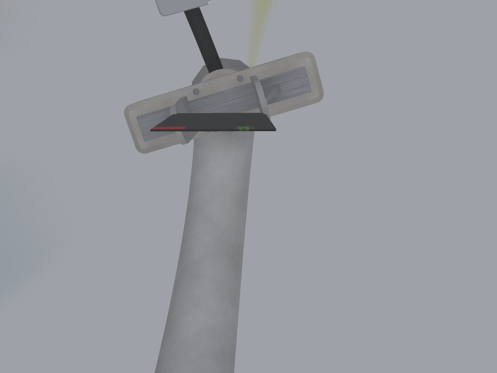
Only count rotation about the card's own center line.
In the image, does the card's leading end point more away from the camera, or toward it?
toward
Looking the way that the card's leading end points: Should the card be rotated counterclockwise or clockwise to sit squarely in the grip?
clockwise
